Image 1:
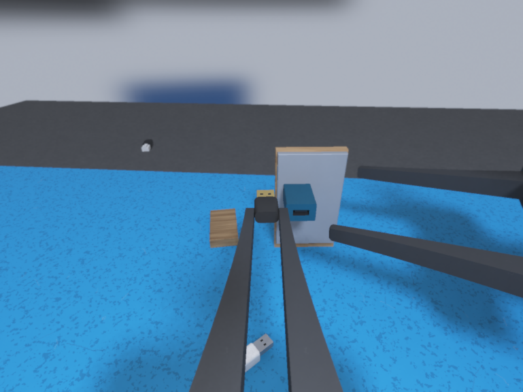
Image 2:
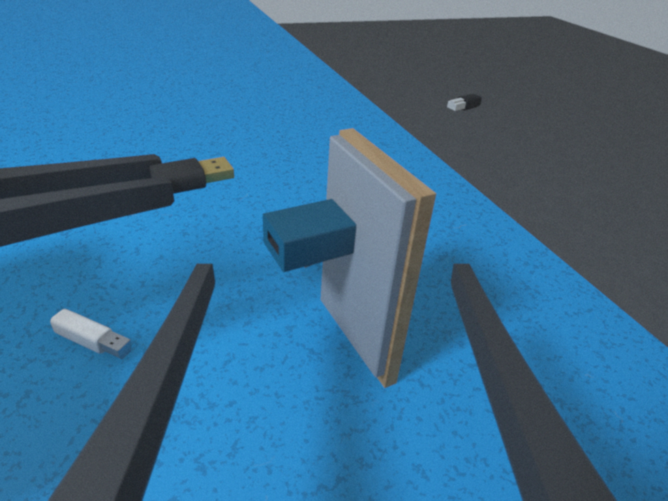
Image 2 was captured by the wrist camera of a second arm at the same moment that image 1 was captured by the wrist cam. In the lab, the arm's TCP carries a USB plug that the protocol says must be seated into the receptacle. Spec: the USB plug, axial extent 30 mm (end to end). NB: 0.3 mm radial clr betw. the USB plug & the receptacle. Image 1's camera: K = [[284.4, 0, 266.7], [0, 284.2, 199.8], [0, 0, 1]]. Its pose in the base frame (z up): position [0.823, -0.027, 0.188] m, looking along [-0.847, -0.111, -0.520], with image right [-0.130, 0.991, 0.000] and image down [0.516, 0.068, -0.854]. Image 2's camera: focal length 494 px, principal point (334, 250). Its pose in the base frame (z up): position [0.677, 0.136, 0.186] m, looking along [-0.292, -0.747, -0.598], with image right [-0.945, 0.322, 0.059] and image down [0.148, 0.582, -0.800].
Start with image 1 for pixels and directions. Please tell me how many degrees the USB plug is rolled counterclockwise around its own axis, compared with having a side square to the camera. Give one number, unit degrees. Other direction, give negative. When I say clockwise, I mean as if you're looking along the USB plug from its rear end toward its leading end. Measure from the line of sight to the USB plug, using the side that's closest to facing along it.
-3
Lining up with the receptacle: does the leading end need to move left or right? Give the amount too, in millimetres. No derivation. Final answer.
Right, 23.9 mm
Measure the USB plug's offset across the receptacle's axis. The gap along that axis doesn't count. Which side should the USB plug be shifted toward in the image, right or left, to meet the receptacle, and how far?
Right, 23.9 mm
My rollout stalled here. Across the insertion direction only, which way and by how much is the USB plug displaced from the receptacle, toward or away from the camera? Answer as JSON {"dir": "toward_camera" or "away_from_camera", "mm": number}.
{"dir": "toward_camera", "mm": 26.2}
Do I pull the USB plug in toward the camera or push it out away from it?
Push it out away from the camera, 26.2 mm.
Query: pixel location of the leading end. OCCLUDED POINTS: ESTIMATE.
(265, 192)
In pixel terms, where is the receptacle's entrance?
(301, 212)
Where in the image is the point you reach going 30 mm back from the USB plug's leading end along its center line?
(266, 217)
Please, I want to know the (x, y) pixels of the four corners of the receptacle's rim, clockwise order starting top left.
(292, 210), (309, 209), (308, 215), (292, 215)
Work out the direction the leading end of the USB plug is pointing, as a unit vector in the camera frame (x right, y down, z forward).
[-0.04, -0.52, 0.85]
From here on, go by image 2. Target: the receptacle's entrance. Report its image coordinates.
(273, 242)
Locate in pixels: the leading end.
(229, 167)
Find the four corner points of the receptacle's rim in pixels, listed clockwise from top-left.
(267, 229), (278, 245), (278, 256), (267, 239)
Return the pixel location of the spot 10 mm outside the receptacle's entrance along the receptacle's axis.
(249, 248)
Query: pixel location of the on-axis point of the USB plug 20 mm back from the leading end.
(181, 175)
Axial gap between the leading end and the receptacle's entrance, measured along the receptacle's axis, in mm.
8.0 mm
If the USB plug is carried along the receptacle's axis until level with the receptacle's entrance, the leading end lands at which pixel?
(248, 164)
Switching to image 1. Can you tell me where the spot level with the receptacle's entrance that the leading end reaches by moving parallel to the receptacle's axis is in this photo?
(265, 187)
